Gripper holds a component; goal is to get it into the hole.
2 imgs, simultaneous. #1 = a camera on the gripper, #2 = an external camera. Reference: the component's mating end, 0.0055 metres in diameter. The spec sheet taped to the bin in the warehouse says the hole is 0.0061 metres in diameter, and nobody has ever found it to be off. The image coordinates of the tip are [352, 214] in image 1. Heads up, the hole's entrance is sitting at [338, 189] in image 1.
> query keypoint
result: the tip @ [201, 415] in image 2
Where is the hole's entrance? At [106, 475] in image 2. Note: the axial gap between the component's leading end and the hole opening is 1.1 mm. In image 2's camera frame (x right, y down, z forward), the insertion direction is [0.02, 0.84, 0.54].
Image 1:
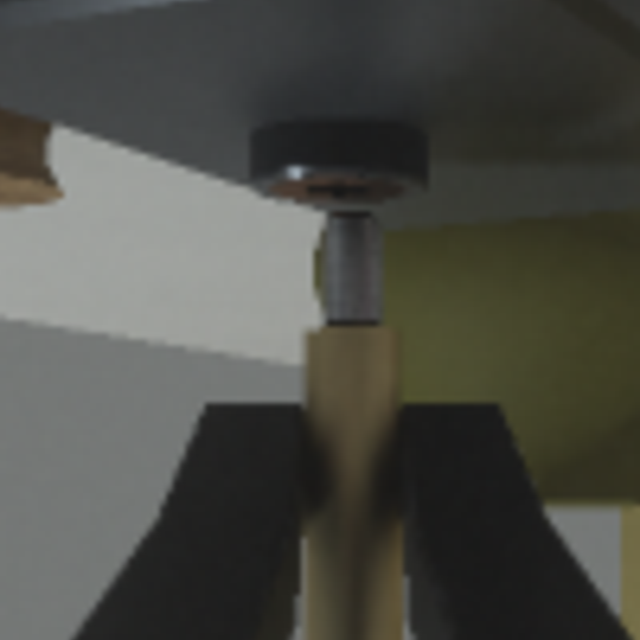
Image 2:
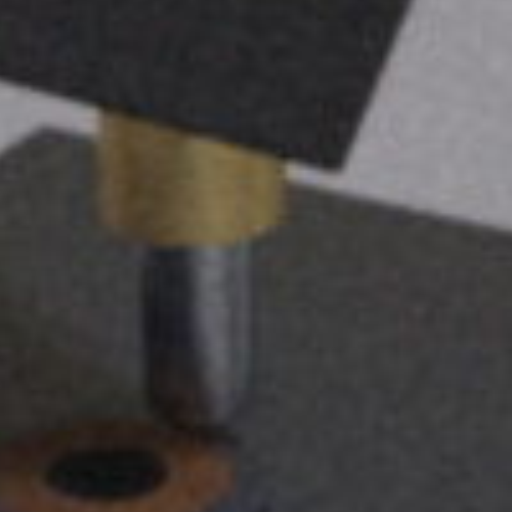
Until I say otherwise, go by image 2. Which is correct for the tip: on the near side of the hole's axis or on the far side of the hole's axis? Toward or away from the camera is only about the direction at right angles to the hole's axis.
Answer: far side

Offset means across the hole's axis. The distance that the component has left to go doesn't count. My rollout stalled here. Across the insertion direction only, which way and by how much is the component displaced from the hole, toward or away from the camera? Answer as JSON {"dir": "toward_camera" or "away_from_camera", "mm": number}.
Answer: {"dir": "away_from_camera", "mm": 4}
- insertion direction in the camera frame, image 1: [0.00, -0.99, 0.11]
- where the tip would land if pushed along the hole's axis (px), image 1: [352, 202]
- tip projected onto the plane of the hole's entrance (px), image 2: [201, 434]
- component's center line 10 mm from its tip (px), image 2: [194, 226]
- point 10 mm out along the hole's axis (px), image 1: [337, 301]
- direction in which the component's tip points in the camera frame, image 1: [0.00, -0.99, 0.13]
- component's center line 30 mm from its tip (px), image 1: [352, 542]

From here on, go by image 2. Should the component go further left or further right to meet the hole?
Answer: left

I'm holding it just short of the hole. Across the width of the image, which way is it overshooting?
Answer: To the right.

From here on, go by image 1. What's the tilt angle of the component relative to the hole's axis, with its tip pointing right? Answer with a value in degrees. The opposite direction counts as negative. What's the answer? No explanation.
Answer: 0

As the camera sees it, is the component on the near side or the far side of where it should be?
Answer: the far side

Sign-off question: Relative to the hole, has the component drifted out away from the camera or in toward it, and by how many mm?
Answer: Out away from the camera, 6 mm

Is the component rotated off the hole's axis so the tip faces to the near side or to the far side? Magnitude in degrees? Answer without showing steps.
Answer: far side, 1°
